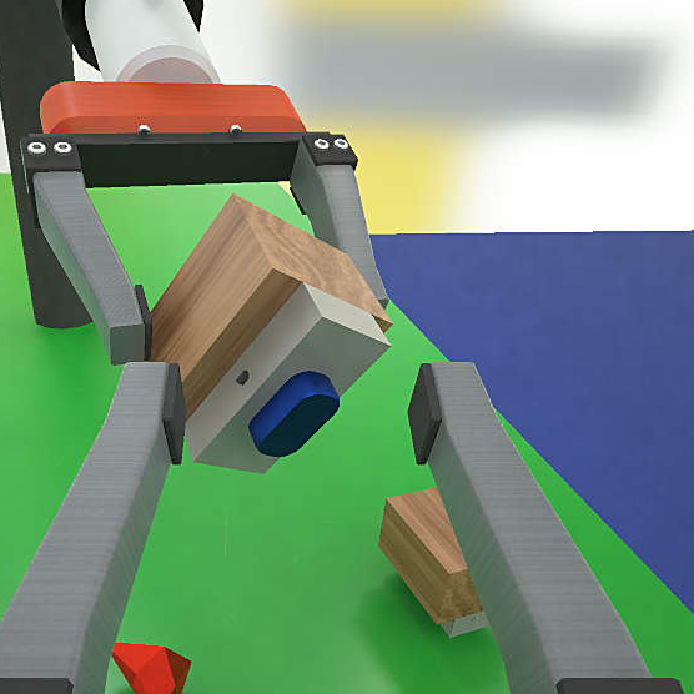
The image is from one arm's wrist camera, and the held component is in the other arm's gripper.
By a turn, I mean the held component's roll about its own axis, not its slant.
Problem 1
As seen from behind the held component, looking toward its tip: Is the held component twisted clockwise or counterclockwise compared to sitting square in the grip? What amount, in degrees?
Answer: counterclockwise, 30°
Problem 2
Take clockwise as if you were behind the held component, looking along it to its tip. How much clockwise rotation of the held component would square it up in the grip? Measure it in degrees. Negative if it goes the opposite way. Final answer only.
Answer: 30
